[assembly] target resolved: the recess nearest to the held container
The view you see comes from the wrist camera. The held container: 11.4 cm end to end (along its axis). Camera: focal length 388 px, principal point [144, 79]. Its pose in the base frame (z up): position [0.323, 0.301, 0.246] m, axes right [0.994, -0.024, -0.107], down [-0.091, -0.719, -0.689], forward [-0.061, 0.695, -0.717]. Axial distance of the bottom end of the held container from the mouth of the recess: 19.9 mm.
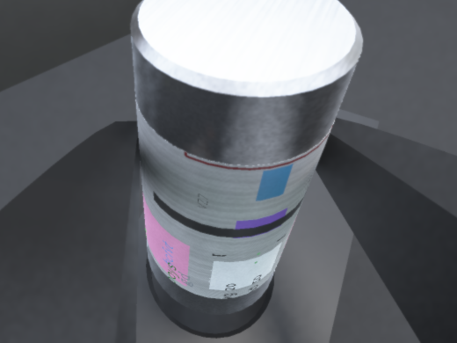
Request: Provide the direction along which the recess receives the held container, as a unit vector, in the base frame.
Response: [0.00, 0.00, -1.00]
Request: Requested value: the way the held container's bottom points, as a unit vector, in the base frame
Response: [-0.07, -0.10, -0.99]
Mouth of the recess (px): [208, 263]
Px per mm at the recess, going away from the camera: 2.3
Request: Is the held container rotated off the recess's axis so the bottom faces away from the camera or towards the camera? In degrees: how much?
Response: 6° towards
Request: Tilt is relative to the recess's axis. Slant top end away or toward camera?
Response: toward
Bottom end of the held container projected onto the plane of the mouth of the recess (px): [208, 263]
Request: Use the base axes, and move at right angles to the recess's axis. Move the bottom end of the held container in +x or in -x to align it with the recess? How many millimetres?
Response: 0.1 mm -x
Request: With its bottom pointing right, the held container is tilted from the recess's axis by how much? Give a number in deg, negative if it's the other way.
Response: -3
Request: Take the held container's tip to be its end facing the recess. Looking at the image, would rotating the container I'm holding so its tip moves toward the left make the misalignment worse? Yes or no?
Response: Yes
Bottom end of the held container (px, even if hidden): [209, 247]
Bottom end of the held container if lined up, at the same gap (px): [209, 247]
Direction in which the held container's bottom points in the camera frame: [0.04, 0.76, 0.65]
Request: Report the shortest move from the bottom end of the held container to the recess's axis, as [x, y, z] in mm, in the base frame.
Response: [-0.1, 0.0, 0.0]
